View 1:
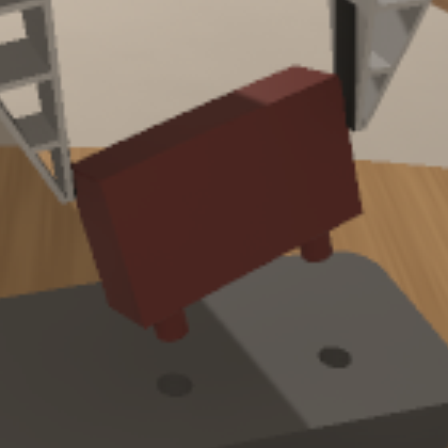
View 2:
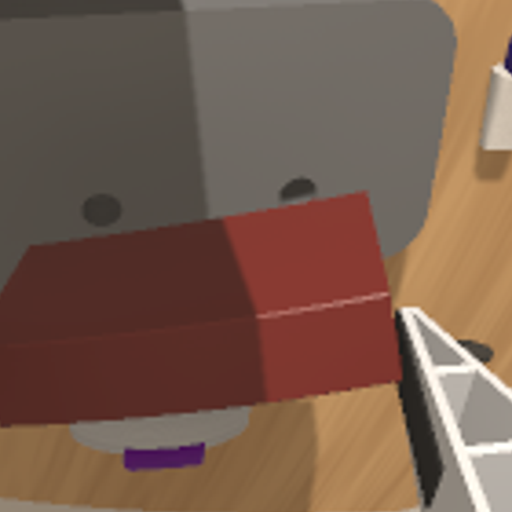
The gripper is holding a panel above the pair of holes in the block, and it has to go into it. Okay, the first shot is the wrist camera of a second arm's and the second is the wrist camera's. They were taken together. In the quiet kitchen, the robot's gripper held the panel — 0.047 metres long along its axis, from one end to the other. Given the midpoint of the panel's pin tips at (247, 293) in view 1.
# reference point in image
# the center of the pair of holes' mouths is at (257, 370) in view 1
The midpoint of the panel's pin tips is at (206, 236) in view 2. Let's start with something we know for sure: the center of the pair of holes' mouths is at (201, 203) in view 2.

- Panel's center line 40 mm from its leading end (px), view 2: (184, 348)
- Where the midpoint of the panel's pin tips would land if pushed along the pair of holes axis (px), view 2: (190, 180)

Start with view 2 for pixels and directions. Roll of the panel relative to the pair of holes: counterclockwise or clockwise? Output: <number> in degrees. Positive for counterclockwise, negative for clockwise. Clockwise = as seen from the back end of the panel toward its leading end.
13

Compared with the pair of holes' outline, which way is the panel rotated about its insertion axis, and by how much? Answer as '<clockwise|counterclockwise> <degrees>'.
counterclockwise 13
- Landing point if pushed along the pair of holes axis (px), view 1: (238, 356)

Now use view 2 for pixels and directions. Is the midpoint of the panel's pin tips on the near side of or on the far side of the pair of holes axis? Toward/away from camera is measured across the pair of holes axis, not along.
Near side

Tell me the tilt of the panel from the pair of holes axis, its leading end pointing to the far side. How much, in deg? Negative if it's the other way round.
15

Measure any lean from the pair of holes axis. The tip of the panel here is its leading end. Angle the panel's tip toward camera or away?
toward
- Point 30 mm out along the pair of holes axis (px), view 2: (227, 291)

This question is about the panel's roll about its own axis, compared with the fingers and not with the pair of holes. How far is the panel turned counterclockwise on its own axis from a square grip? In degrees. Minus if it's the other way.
14

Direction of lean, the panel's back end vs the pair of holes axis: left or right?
Left

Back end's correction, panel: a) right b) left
a

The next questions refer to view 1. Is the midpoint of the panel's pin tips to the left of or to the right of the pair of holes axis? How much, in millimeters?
Left, 5 mm

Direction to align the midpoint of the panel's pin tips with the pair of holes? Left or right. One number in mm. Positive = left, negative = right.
-5
